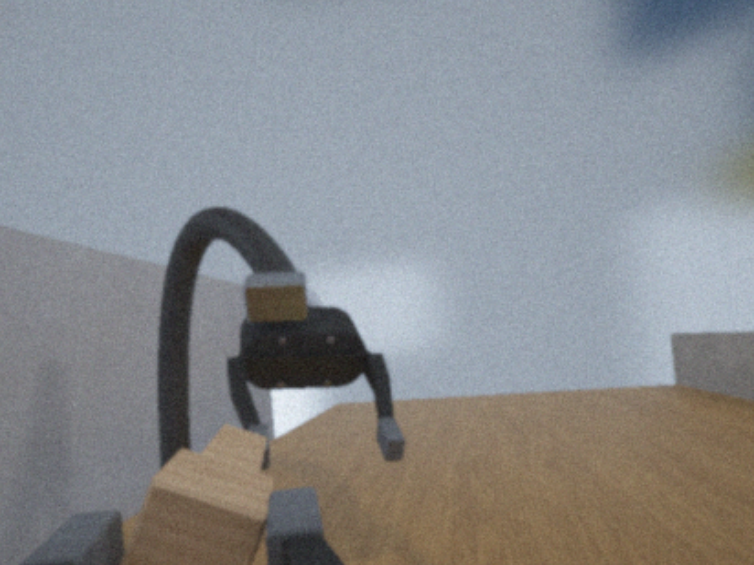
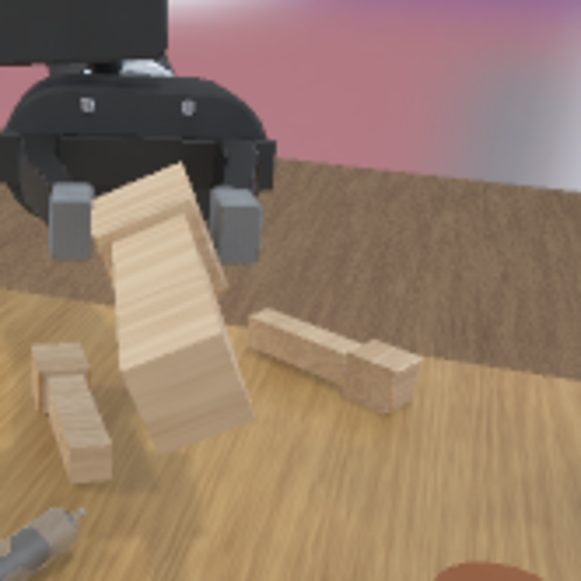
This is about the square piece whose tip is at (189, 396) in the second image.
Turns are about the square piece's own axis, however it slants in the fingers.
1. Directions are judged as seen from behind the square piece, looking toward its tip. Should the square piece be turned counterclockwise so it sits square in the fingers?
yes
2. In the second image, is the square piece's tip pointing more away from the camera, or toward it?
toward
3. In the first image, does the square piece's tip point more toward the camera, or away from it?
away
